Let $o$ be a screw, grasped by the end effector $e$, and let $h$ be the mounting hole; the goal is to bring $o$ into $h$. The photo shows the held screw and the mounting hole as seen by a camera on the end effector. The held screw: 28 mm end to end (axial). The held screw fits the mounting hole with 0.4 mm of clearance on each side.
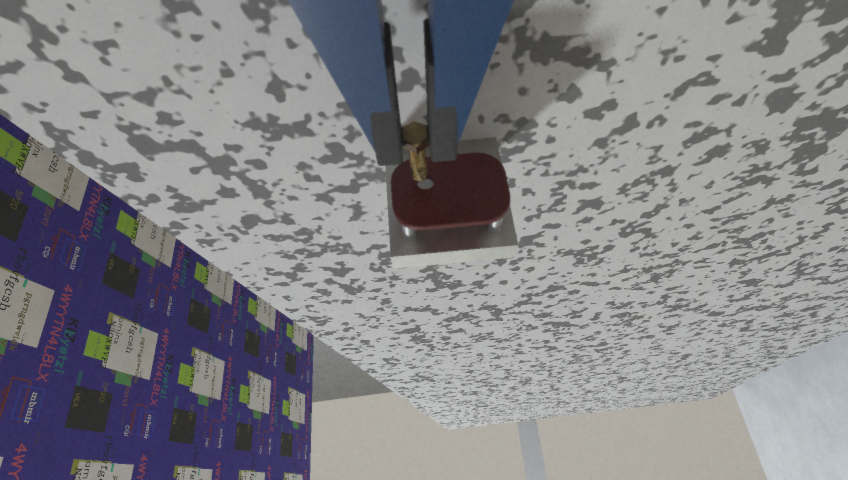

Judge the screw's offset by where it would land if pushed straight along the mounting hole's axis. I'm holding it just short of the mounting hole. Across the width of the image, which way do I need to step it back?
To the right.
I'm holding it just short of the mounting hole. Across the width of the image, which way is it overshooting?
To the left.
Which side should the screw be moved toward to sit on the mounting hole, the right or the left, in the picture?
right
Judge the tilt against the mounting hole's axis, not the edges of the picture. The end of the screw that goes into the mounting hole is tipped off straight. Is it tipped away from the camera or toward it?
away
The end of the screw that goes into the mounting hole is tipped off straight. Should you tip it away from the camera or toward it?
toward
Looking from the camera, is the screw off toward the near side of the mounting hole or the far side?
Far side
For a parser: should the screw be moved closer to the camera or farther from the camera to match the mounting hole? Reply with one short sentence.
It should be moved closer to the camera.
